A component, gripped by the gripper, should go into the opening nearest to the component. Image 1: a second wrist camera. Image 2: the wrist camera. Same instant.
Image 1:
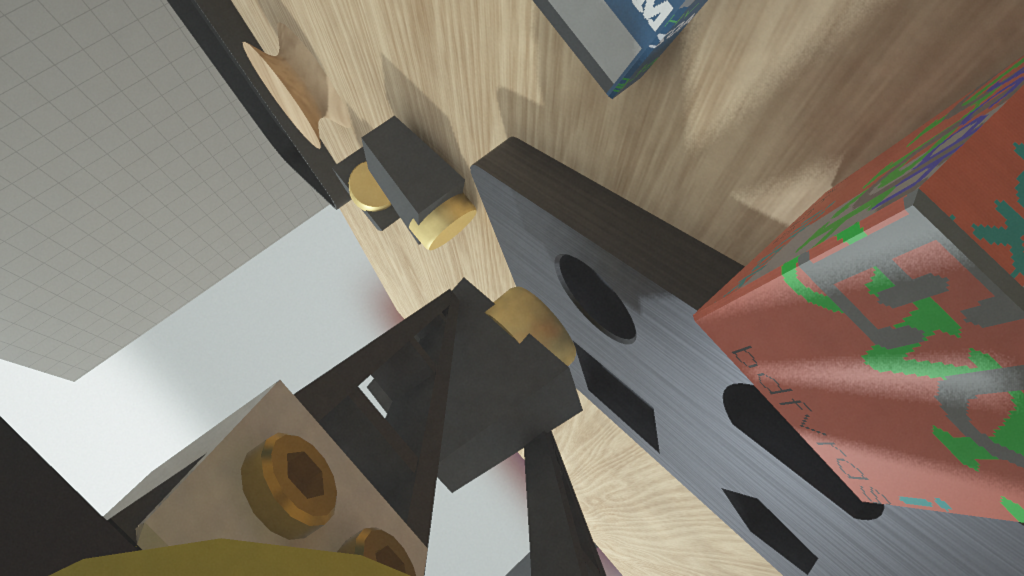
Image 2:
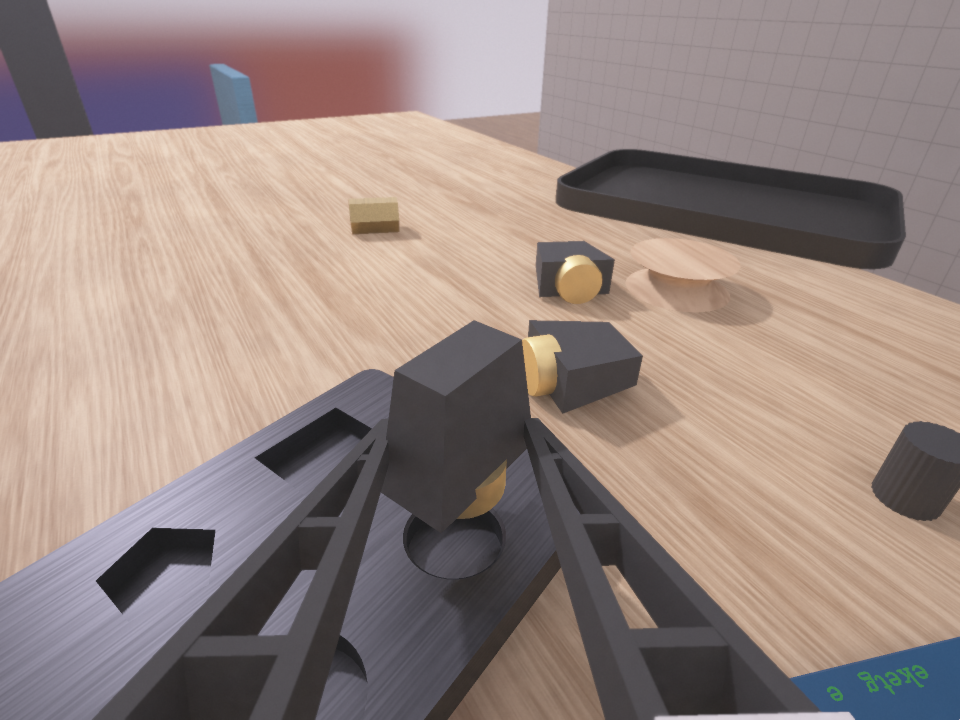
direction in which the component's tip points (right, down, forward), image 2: [-0.02, 0.83, 0.56]
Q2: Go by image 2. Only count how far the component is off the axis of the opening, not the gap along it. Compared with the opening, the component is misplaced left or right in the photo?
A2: Right
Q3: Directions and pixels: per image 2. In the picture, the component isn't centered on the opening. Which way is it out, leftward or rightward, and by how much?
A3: Rightward, 2 mm
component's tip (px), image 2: (460, 485)
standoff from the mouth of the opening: 11 mm
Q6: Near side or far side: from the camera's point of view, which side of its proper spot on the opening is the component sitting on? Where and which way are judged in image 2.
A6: Far side
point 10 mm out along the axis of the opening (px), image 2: (454, 506)
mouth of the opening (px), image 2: (454, 534)
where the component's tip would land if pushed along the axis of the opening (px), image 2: (460, 514)
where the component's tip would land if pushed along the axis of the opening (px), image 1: (577, 293)
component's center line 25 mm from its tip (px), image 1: (460, 394)
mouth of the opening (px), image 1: (593, 299)
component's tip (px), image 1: (544, 322)
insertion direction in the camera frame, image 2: [-0.02, 0.84, 0.55]
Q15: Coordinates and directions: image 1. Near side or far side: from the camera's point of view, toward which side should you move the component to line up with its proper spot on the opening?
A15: Near side
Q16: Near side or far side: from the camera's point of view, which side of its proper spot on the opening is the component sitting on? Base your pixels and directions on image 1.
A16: Far side
